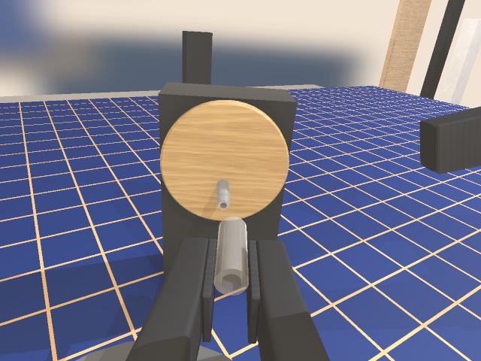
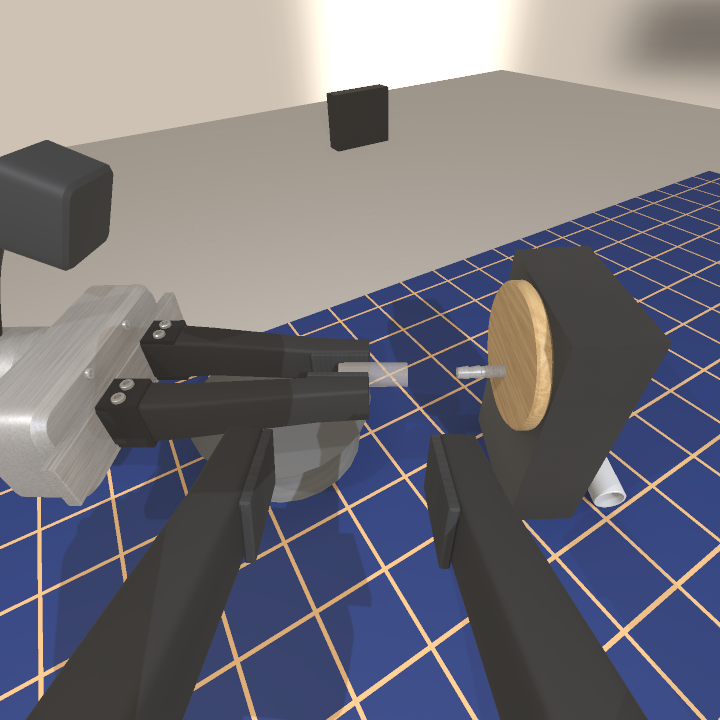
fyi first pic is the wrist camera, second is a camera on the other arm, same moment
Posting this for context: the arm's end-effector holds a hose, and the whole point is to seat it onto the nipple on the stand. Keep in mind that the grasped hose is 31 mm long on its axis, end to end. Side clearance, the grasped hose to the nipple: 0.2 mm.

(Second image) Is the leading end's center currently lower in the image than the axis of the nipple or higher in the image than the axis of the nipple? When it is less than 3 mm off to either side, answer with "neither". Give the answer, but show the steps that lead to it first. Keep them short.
Leading end at (407, 374), nipple at (457, 372)
Gap along the axis ≈ 23.5 mm
Pushed straight on, it lands at (459, 372)
Its miss has a component of 0.6 px up in the image
Scale that way ≈ 2.18 px/mm
Offset = 0.6 / 2.18 = 0.3 mm
Answer: neither
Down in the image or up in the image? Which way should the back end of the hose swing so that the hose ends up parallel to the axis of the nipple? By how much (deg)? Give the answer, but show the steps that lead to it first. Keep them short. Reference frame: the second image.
Leading end at (407, 374)
10 mm back along its center line: (385, 374)
If it were straight, that would be at (385, 375)
The difference has a component of 0.8 px up in the image
At about 2.2 px/mm, that's 0.8 / 2.2 = 0.4 mm
Its back end leans asin(0.4 / 10) = 2° that way, so its leading end points down in the image
Answer: 2° down
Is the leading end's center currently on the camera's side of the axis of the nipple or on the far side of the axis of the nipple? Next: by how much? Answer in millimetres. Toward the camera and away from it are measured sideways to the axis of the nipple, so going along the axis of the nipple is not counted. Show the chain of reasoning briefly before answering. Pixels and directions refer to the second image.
The second image: leading end at (407, 374), nipple at (457, 372)
The first image: leading end at (232, 227), nipple at (223, 205)
Let g be the gap along the axis, d the offset away from the second image's camera, and s the offset downward in the second image
s ≈ -0.3 mm
In the second image it looks 22.1 mm out along the axis: 0.98 g + 0.21 d = 22.1
In the first image it looks 3.5 mm across the axis (right is positive): -0.76 d + 0.65 s = 3.5
Solving: g = 23.6 mm, d = -4.9 mm
Answer: 4.9 mm to the camera's side
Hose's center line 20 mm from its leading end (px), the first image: (231, 259)
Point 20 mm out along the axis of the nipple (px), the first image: (224, 229)
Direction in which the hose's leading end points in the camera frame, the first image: [0.00, -0.43, 0.90]
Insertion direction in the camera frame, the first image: [-0.05, -0.43, 0.90]
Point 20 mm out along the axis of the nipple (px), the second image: (414, 374)
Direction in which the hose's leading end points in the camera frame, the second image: [1.00, -0.01, -0.06]
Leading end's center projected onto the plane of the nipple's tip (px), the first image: (230, 199)
